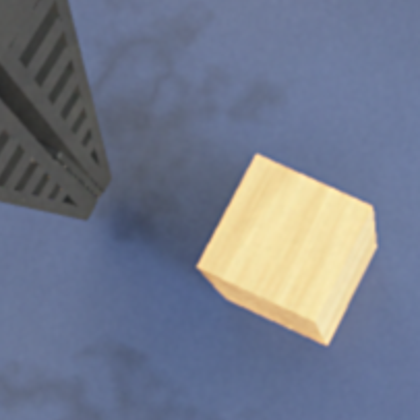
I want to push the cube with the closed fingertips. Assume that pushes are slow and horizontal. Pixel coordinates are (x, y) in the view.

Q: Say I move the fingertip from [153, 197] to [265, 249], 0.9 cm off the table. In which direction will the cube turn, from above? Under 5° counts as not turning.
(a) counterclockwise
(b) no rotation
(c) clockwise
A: b
